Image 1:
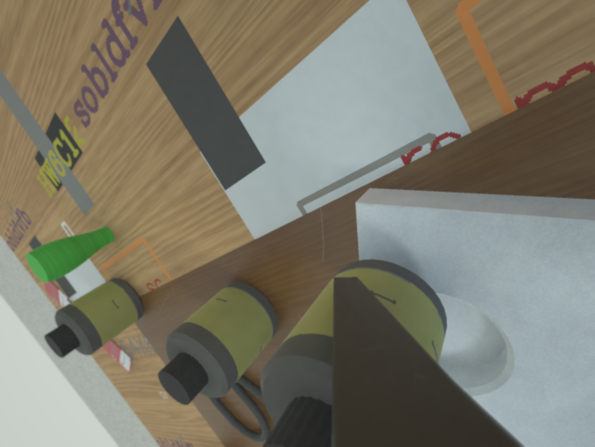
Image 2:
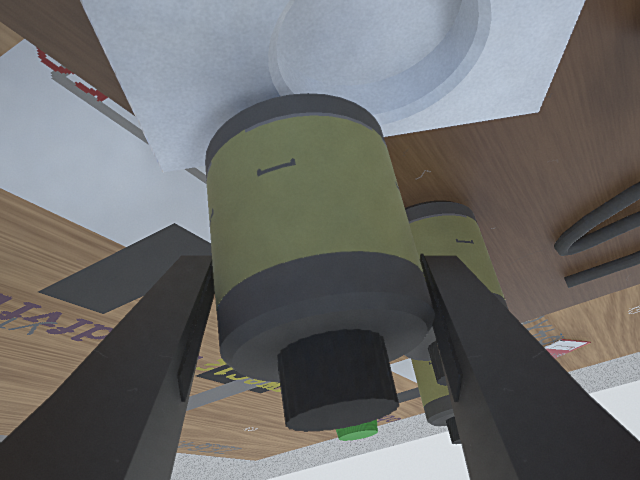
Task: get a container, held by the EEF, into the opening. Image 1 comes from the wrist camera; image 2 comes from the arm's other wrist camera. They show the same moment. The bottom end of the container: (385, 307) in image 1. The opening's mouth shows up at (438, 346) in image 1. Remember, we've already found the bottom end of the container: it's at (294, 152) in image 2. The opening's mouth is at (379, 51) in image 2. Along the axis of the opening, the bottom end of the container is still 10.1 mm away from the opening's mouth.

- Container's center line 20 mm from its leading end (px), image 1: (364, 348)
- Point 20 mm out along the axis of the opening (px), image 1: (427, 389)
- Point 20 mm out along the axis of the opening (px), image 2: (402, 121)
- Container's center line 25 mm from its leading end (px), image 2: (312, 247)
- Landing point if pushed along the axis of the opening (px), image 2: (288, 118)
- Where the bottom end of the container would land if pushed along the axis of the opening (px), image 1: (393, 290)
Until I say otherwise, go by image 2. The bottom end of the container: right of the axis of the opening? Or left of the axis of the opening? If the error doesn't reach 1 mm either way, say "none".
Left
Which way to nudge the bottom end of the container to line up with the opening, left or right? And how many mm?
Right, 23.2 mm
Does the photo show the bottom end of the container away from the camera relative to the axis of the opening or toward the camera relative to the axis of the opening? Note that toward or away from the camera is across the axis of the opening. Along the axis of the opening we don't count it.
Away
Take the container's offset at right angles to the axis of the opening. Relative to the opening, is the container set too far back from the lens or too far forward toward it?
Too far back from the lens, 13.0 mm.
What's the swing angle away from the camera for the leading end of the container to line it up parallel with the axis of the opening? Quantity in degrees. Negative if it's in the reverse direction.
0.0
